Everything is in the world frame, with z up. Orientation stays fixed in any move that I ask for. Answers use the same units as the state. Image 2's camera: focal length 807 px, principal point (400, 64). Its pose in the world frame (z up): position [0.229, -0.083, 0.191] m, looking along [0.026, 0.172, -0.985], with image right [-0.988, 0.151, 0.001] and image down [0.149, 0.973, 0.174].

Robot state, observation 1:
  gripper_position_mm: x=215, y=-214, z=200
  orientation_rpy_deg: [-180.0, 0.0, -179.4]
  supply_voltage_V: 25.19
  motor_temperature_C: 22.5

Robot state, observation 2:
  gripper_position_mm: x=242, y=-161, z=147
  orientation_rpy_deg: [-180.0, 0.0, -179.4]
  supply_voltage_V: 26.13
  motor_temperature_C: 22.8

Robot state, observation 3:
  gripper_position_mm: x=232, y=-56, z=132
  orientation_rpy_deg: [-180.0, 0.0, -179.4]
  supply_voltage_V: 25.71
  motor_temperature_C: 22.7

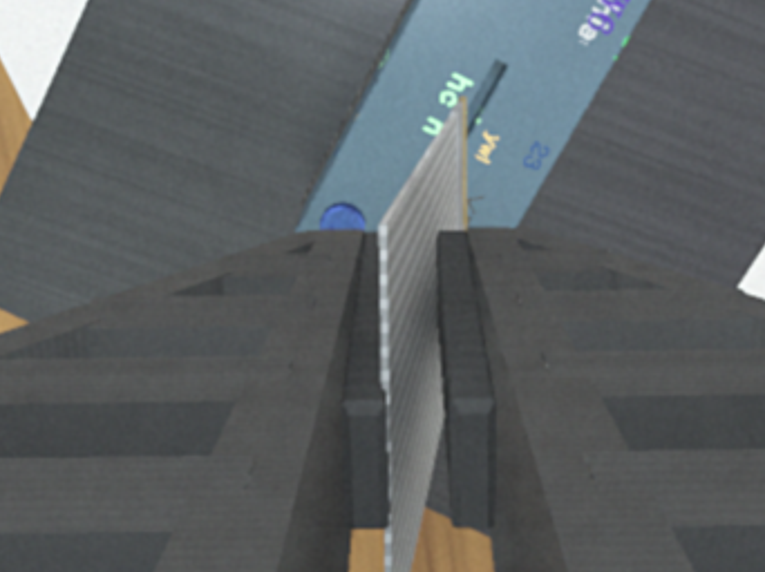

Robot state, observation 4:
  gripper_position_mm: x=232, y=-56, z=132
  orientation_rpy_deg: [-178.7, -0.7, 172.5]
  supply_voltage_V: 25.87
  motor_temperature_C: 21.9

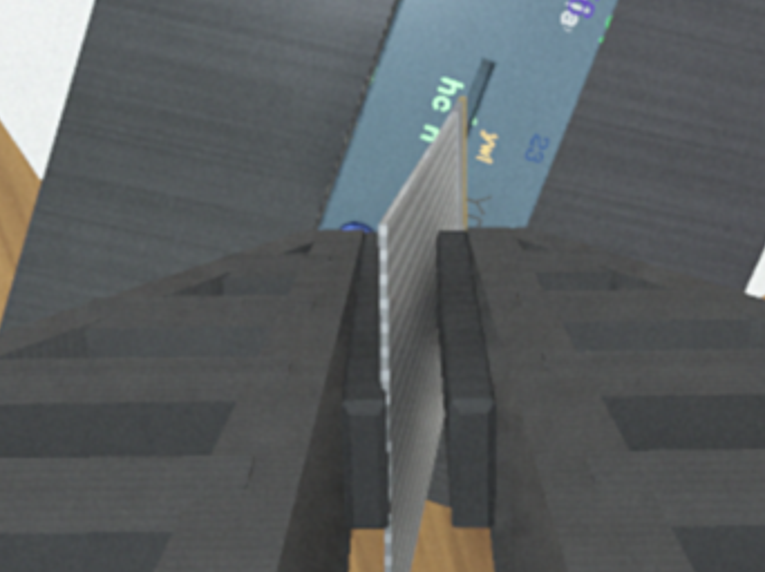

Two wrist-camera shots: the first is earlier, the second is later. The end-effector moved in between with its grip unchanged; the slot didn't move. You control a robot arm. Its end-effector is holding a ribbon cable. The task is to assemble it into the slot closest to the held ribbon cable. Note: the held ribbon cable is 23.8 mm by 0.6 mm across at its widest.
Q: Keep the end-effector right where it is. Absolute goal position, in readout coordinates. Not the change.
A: x=232, y=-56, z=132
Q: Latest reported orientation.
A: [-178.7, -0.7, 172.5]
